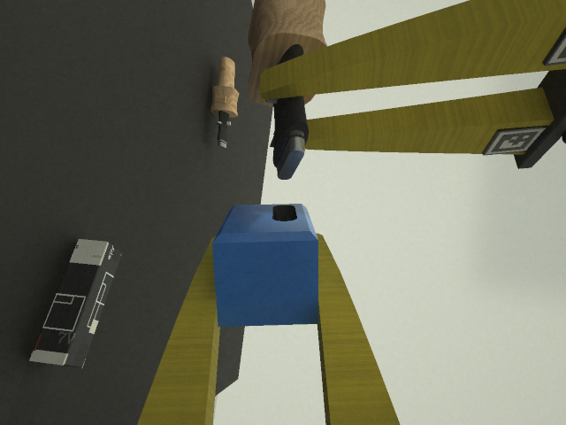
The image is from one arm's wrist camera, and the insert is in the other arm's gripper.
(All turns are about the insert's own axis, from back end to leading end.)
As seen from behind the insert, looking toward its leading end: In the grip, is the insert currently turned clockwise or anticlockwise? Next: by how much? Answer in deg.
23° anticlockwise
